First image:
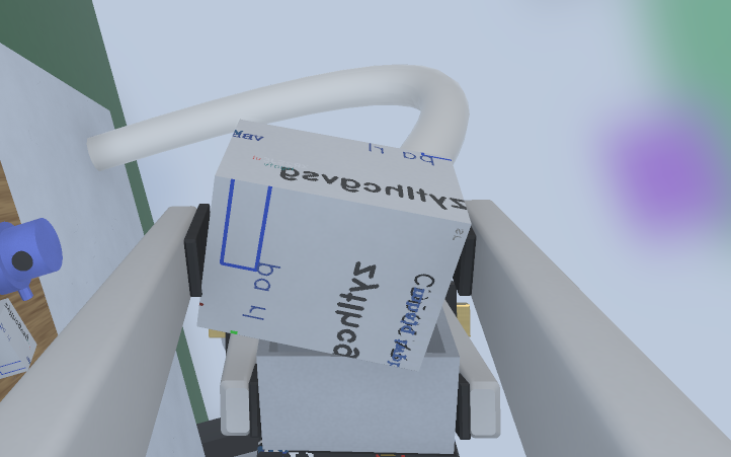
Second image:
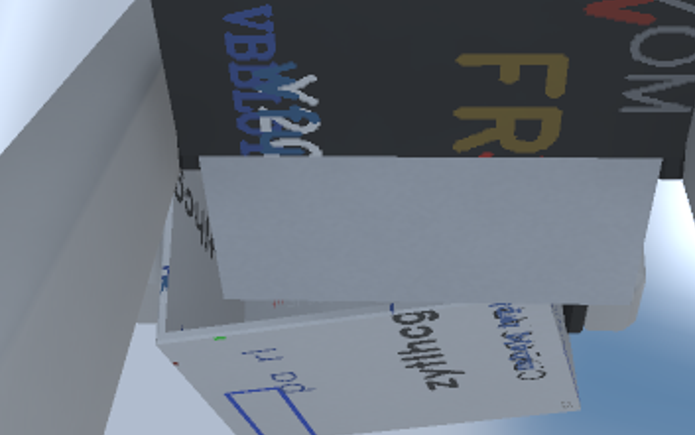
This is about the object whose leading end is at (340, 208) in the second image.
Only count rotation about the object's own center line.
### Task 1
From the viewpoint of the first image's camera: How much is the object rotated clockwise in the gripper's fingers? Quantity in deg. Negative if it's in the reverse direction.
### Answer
+3
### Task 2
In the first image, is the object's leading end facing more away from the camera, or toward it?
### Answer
away
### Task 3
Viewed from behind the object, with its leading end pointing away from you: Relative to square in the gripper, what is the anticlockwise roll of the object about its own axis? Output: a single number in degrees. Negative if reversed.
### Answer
-3
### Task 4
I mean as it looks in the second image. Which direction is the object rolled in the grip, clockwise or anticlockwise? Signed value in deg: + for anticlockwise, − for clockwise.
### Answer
+3
